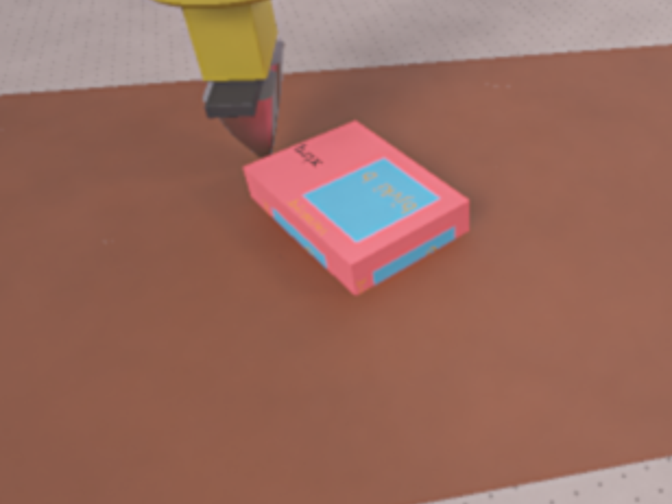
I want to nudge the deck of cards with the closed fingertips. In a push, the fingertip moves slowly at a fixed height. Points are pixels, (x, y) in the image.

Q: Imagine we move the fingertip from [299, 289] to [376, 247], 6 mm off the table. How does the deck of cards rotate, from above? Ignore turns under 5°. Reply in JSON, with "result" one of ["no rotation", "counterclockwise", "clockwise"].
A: {"result": "counterclockwise"}
